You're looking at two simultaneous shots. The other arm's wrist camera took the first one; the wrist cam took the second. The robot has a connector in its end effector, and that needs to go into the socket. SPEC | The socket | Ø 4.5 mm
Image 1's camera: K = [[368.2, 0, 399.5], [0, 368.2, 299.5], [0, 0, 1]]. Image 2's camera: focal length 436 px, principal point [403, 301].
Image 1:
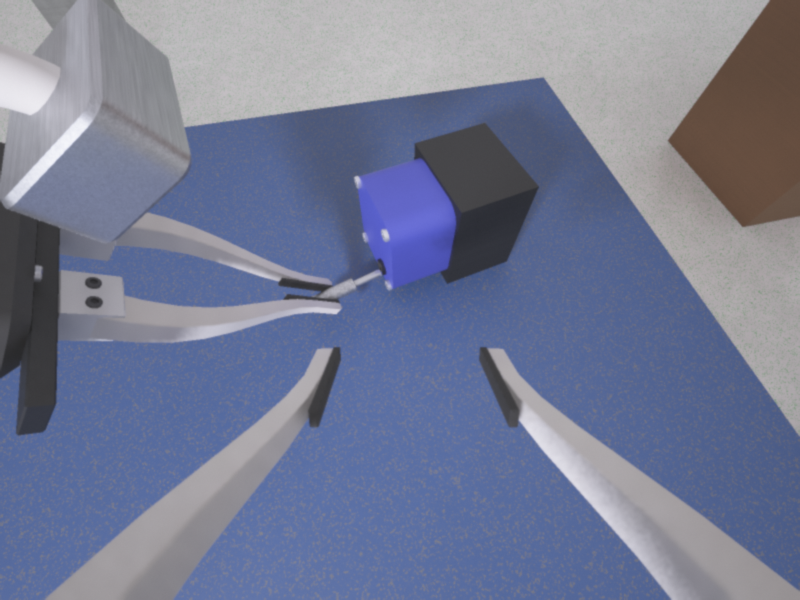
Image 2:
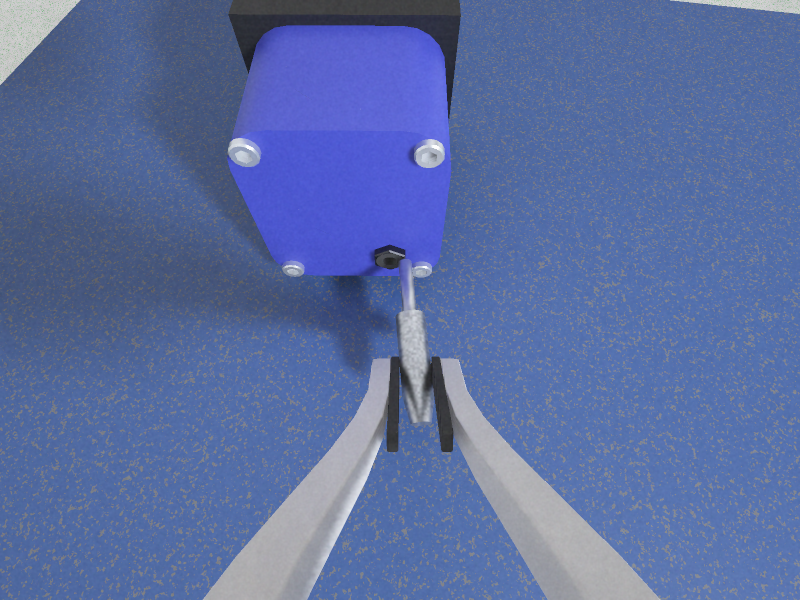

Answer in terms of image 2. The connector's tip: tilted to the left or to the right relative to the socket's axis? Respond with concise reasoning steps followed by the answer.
Tip at [404, 260]
30 mm back along its center line: [414, 356]
If it were straight, that would be at [404, 356]
The difference has a component of 10.4 px to the right
At about 3.76 px/mm, that's 10.4 / 3.76 = 2.8 mm
Its tail end leans asin(2.8 / 30) = 5° that way, so its tip points to the left
Final answer: left

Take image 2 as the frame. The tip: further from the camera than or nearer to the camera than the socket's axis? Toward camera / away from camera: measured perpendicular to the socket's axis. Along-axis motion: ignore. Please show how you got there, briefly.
Image 2: tip at [404, 260], socket at [390, 261]
Image 1: tip at [380, 271], socket at [379, 267]
Let g be the gap along the axis, d the offset away from image 2's camera, and s the offset to the right in image 2
s ≈ 4.4 mm
In image 2 it looks -0.2 mm out along the axis: 0.84 g + 0.54 d - 0.01 s = -0.2
In image 1 it looks 2.7 mm across the axis (down is positive): 0.53 d + 0.85 s = 2.7
Solving: g = 1.1 mm, d = -2.0 mm
Final answer: nearer

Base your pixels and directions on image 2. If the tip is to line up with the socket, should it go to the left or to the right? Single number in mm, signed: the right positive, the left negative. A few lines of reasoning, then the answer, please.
Tip at [404, 260], socket at [390, 261]
Gap along the axis ≈ 1.0 mm
Pushed straight in, it lands at [404, 258]
Its miss has a component of 14.7 px to the right
Scale that way ≈ 3.33 px/mm
Offset = 14.7 / 3.33 = 4.4 mm
Final answer: -4.4
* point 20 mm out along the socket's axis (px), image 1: [349, 278]
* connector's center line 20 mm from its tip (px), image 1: [350, 285]
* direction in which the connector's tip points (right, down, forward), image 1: [0.88, -0.43, 0.20]
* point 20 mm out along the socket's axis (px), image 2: [388, 321]
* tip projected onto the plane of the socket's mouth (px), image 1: [382, 271]

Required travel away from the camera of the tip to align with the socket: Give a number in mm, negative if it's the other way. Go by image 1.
4.0
